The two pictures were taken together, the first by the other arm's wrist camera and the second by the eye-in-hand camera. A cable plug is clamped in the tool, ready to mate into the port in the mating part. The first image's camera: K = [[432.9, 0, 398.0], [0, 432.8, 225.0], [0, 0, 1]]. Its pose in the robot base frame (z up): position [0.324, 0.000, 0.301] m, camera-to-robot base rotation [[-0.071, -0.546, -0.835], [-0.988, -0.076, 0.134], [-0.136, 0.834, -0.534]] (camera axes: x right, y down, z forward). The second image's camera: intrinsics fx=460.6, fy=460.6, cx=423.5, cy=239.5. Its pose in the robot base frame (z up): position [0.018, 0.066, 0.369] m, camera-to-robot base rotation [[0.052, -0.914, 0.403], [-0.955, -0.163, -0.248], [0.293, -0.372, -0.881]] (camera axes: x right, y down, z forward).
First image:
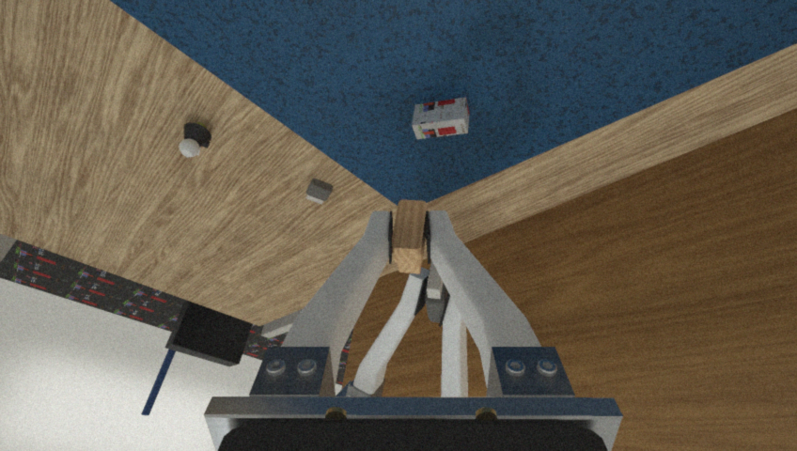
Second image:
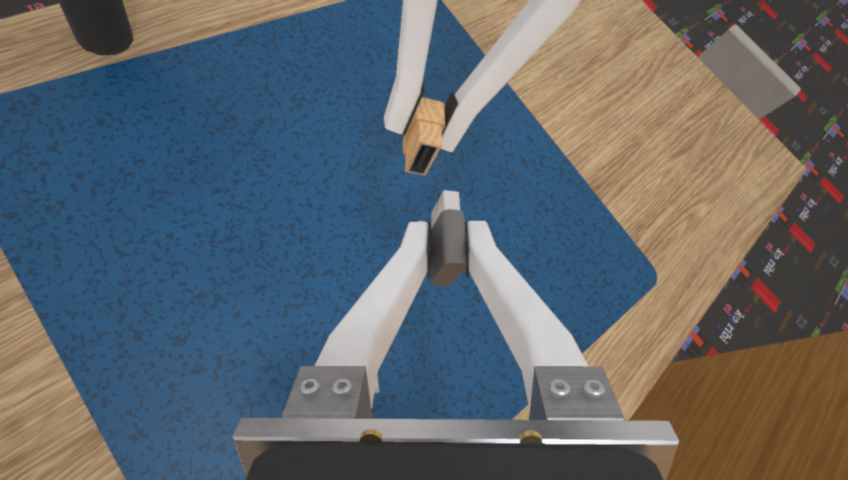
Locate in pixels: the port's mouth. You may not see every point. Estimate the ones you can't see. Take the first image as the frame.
[412, 252]
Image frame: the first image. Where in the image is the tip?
[435, 272]
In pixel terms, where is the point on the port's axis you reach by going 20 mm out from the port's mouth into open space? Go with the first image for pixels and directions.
[414, 272]
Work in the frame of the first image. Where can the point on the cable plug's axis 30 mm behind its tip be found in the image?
[438, 298]
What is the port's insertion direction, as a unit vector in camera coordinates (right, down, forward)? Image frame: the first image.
[-0.09, -0.59, -0.80]
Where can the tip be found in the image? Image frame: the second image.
[444, 202]
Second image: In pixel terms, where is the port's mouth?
[422, 159]
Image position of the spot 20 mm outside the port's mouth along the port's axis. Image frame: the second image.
[422, 196]
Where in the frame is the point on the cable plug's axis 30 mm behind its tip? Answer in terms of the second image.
[447, 264]
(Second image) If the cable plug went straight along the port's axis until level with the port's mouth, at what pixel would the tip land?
[444, 165]
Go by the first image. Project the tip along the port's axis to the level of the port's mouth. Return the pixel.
[435, 251]
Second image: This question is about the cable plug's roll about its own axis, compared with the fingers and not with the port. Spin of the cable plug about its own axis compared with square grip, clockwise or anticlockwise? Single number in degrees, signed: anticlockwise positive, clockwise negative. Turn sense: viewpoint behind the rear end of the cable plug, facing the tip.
-17
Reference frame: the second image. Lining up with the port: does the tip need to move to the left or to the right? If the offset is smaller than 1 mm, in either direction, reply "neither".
Left
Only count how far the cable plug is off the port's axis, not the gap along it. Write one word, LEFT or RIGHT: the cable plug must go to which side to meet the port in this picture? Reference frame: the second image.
LEFT
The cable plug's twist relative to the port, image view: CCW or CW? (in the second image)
CCW
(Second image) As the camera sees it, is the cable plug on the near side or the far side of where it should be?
the far side
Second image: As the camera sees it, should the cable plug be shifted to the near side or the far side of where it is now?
the near side
